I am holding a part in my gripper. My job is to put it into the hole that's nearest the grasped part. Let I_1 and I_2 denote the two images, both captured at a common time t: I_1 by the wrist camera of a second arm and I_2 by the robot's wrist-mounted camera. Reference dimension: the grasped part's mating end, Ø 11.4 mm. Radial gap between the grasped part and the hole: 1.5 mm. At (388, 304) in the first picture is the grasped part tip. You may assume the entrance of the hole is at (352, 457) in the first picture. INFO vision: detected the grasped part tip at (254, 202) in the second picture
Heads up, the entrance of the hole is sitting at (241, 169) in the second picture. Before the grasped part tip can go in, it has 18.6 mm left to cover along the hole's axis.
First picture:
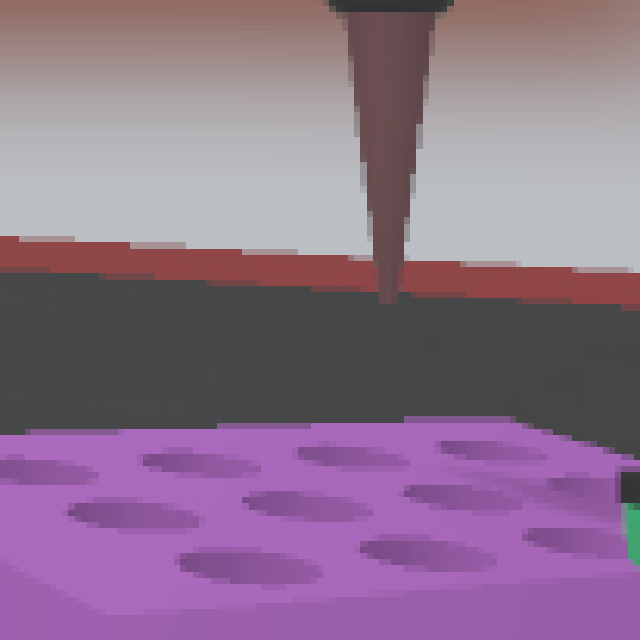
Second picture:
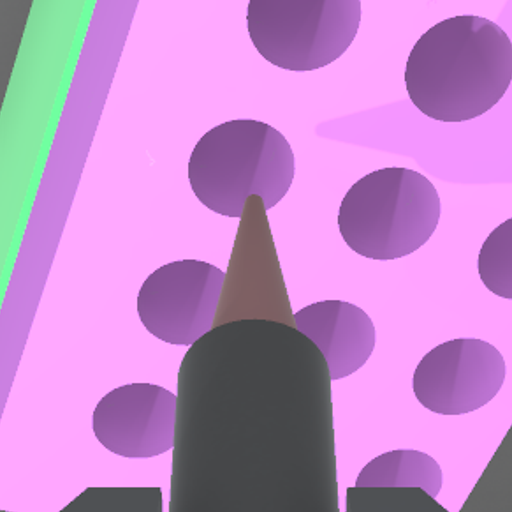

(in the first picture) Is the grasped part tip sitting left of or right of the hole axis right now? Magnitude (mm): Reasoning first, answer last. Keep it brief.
Leading end at (388, 304), hole at (352, 457)
Gap along the axis ≈ 18.6 mm
Pushed straight in, it lands at (374, 452)
Its miss has a component of 21.4 px right
Scale that way ≈ 8.11 px/mm
Offset = 21.4 / 8.11 = 2.6 mm
Final answer: 2.6 mm right
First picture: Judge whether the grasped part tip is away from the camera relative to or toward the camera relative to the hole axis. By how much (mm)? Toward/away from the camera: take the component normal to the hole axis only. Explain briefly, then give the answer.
The first picture: leading end at (388, 304), hole at (352, 457)
The second picture: leading end at (254, 202), hole at (241, 169)
Let g be the gap along the axis, d the offset away from the first picture's camera, and s the offset to the right in the first picture
s ≈ 2.6 mm
In the first picture it looks 19.1 mm out along the axis: 0.98 g + 0.19 d = 19.1
In the second picture it looks 4.1 mm out along the axis: 0.47 g - 0.82 d - 0.33 s = 4.1
Solving: g = 18.6 mm, d = 4.6 mm
Final answer: 4.6 mm away
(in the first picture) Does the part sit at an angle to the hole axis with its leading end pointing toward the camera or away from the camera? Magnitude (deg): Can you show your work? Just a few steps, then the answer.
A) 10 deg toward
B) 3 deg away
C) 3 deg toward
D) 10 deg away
If it were straight, the part would be seen about 83° from end-on
It's seen about 86° from end-on
Its rear end leans 86 - 83 = 3° away from the camera, so its leading end points toward the camera
Final answer: C
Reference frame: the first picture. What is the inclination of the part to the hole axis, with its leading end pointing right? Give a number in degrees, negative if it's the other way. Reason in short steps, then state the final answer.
Leading end at (388, 304)
30 mm back along its center line: (389, 63)
If it were straight, that would be at (410, 64)
The difference has a component of 21.1 px left
At about 8.07 px/mm, that's 21.1 / 8.07 = 2.6 mm
Its rear end leans asin(2.6 / 30) = 5° that way, so its leading end points right
Final answer: 5
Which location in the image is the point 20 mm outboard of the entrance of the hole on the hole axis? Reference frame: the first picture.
(367, 295)
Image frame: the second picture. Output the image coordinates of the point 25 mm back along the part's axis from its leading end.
(254, 317)
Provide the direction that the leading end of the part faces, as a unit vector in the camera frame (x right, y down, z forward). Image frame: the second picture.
[0.00, -0.67, 0.74]
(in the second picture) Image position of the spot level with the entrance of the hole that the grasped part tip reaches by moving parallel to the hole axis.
(239, 132)
